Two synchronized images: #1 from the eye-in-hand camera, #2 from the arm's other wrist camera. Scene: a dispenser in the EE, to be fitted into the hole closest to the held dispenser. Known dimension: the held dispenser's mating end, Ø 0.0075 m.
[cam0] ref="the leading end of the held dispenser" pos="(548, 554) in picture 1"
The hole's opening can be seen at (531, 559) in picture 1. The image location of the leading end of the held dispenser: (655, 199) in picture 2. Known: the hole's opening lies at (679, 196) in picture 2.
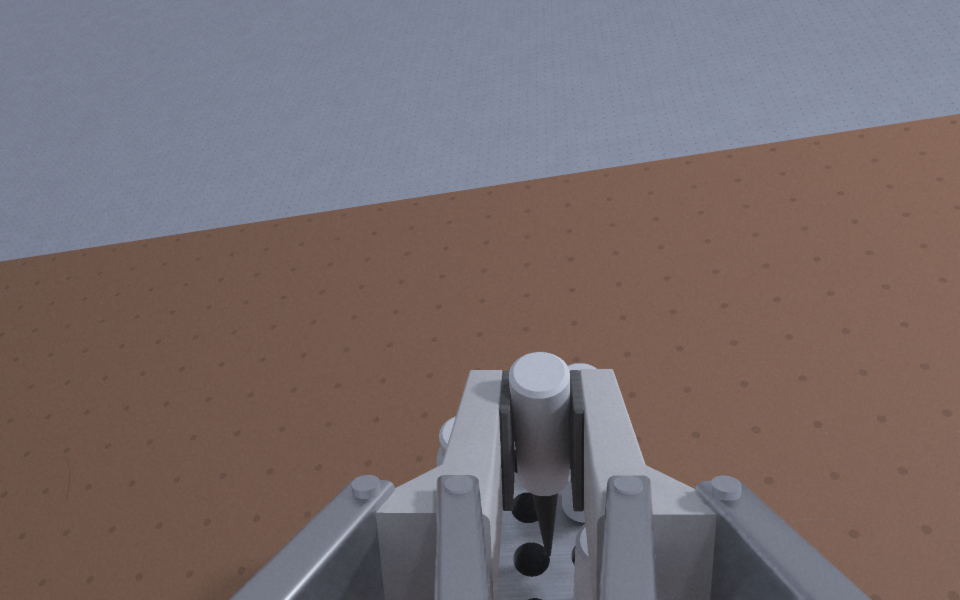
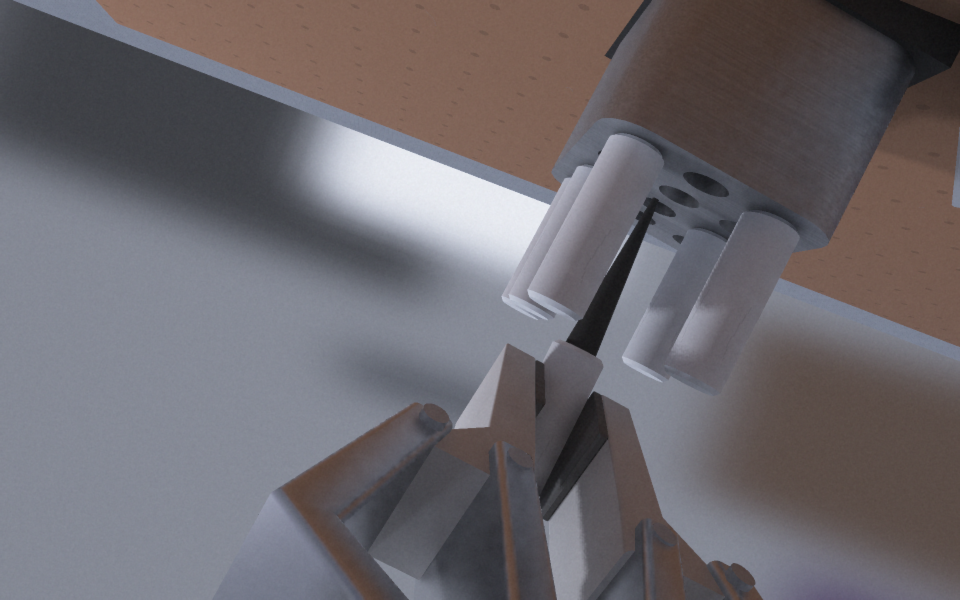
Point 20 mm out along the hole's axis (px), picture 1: (529, 520)
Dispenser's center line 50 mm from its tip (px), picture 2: (555, 399)
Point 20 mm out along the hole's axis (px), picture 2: (638, 274)
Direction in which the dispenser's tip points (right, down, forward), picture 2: [0.46, -0.89, 0.07]
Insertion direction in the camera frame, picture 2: [0.47, -0.88, 0.07]
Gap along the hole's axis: 3.2 mm
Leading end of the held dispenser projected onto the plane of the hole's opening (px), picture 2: (662, 186)
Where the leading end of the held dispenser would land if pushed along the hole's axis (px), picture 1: (548, 560)

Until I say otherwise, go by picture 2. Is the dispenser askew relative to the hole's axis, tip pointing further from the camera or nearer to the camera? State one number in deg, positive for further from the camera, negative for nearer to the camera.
0

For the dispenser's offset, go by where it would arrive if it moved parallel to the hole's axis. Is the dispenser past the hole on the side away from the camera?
No

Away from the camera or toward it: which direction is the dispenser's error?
Toward the camera.

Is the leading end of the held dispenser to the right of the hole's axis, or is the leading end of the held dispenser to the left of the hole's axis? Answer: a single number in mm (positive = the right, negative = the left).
-4.4

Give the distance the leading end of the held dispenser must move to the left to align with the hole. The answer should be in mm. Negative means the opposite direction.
-4.4
